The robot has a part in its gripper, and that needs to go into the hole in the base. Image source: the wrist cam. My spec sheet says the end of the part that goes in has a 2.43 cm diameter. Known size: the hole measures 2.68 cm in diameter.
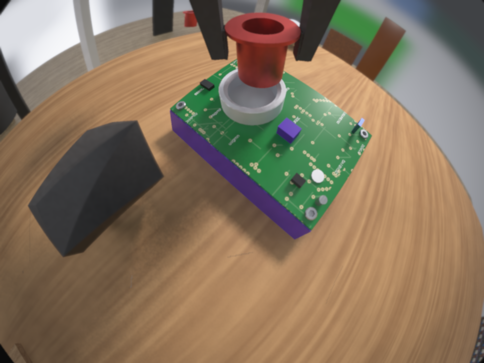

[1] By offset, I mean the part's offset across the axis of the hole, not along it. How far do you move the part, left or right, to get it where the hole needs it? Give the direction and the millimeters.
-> 4 mm left
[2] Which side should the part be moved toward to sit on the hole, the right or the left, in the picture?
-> left
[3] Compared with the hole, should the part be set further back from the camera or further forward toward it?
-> Further forward
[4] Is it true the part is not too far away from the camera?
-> No
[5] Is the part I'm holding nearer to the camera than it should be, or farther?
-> It's farther than it should be.
